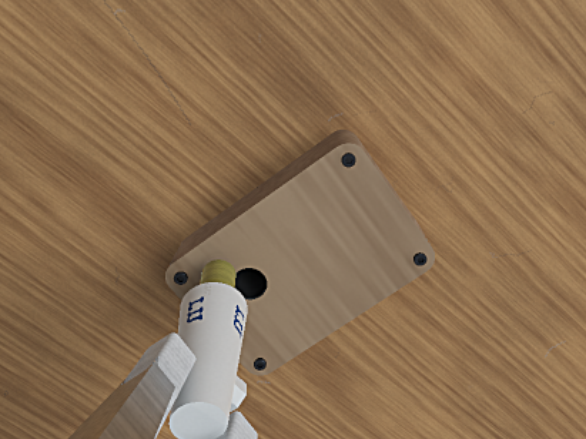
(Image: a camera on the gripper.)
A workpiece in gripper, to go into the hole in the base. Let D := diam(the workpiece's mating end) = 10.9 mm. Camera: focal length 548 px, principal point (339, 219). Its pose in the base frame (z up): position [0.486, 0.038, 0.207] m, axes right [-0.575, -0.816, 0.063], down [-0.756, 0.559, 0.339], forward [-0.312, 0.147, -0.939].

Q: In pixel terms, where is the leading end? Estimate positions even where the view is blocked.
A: (219, 273)
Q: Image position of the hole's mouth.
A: (249, 284)
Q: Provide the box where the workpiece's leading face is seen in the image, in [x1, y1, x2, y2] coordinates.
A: [203, 259, 235, 286]
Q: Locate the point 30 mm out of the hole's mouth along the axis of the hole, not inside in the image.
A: (240, 331)
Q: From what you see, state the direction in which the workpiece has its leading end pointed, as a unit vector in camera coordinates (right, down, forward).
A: [-0.12, -0.44, 0.89]
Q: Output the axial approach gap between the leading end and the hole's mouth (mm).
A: 2.2 mm
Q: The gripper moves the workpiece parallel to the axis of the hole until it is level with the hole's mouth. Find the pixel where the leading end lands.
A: (220, 270)
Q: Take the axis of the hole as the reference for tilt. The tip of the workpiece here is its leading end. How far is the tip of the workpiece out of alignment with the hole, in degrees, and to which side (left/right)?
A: 5 degrees, left
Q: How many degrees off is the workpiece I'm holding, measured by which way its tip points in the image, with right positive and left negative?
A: -5°
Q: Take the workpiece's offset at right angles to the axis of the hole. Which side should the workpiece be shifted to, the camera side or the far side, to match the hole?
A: The far side, 2.4 mm.
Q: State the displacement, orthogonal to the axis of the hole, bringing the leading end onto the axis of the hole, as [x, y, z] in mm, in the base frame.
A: [-9.8, -4.6, 0.0]
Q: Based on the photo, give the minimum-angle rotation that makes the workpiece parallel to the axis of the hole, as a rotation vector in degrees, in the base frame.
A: [1, 7, 0]
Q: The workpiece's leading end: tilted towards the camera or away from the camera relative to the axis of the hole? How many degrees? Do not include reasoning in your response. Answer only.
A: Towards, 5°
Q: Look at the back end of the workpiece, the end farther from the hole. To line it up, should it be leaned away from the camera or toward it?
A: Toward it
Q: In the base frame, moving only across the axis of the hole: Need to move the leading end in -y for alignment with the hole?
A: Yes
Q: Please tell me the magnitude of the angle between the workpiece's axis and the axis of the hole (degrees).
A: 7°
